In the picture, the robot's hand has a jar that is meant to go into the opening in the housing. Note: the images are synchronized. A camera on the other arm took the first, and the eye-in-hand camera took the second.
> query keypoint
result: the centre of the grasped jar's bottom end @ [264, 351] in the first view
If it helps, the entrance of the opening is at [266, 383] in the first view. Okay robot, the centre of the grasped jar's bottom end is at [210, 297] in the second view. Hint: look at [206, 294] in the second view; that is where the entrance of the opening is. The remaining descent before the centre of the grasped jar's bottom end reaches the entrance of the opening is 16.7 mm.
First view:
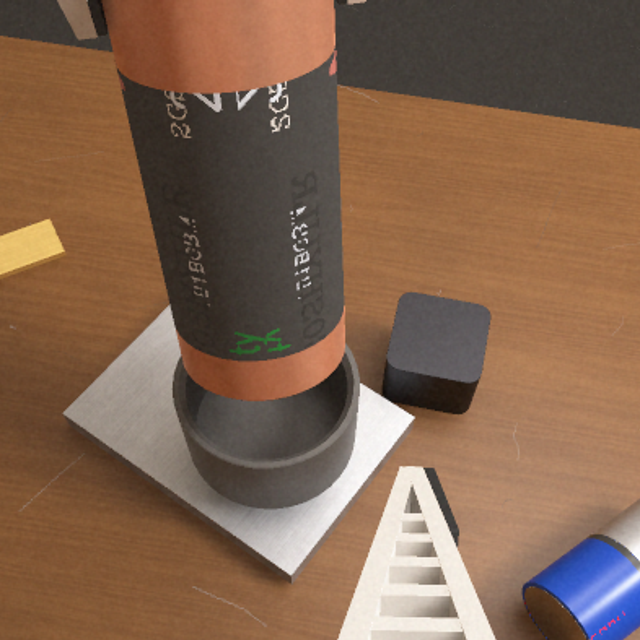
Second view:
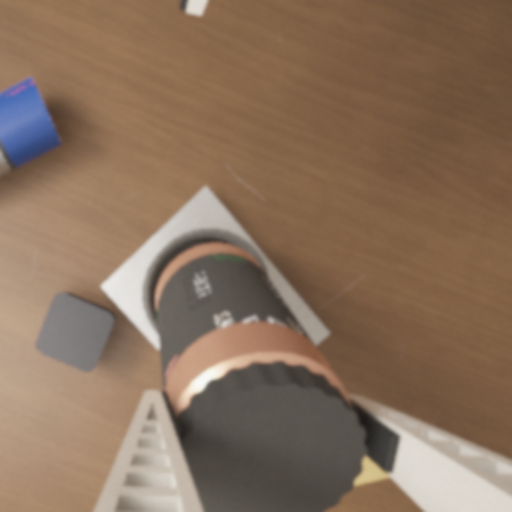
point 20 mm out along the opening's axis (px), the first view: [262, 349]
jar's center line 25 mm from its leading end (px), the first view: [255, 281]
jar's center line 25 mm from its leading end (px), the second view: [218, 319]
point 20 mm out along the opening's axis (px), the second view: [213, 294]
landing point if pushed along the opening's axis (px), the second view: [205, 297]
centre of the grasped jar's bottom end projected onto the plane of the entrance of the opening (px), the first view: [267, 379]
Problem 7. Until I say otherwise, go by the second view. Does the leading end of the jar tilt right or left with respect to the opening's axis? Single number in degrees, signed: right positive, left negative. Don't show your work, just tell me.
0.4
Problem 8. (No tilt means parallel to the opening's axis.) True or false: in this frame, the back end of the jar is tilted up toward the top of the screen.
False
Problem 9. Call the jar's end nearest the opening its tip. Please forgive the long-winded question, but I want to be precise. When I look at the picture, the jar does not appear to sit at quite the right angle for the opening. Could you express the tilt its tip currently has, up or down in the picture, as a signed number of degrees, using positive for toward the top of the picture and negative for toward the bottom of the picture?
+19.1°
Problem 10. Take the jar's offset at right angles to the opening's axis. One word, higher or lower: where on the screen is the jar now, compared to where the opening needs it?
lower
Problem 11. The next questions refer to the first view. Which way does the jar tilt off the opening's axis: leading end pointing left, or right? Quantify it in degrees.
right, 0.9 degrees
